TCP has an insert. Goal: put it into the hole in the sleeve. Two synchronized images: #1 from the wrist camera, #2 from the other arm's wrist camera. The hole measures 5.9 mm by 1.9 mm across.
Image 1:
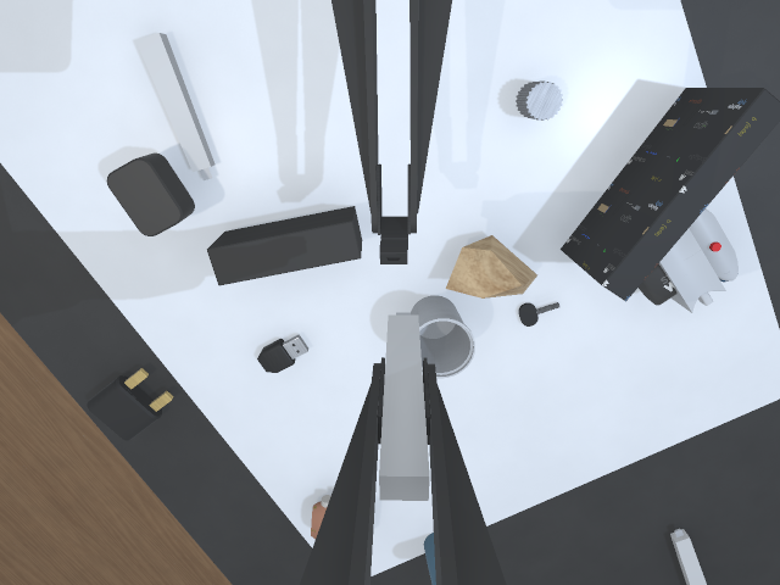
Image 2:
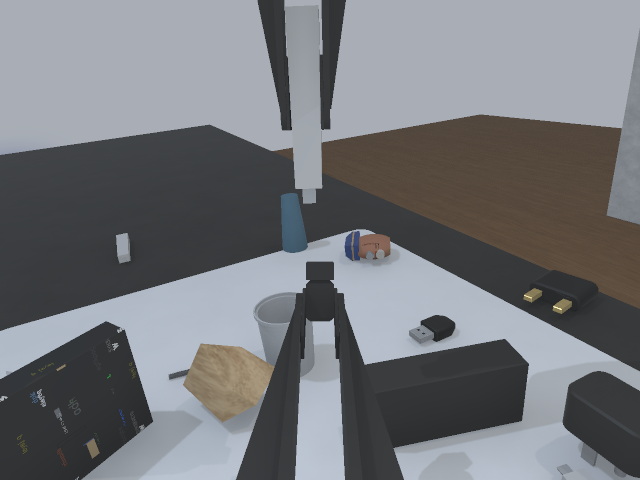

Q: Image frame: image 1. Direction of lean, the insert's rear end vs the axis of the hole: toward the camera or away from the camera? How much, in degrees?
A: Toward, 15°
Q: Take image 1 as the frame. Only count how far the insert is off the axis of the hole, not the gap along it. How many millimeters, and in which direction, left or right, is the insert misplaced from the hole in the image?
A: 4.6 mm, right
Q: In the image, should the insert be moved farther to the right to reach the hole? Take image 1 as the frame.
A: No
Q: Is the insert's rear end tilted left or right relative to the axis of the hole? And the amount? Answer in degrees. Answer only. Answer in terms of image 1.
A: Right, 1°
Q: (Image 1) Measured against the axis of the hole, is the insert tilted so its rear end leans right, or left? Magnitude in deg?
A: Right, 1°
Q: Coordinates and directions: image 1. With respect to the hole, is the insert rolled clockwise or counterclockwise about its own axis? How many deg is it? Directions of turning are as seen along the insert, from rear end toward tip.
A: Unclear from this view: somewhere between 12° clockwise and 18° counterclockwise. A closer look or another angle would help.
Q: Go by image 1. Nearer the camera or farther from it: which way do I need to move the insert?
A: Nearer the camera.
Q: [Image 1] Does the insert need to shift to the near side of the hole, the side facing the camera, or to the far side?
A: near
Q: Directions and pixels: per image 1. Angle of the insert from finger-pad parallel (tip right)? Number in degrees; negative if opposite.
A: 0
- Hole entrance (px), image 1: (393,259)
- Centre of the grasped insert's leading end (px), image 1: (403,314)
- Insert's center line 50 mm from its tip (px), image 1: (403,413)
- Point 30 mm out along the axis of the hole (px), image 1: (390,317)
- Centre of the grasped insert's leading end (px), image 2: (309,203)
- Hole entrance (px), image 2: (320,261)
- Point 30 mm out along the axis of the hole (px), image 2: (320,189)
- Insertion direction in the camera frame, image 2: [0.00, 1.00, -0.08]
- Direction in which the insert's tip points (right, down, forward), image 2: [0.03, 0.98, 0.17]
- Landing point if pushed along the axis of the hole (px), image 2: (309,262)
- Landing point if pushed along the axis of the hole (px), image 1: (404,266)
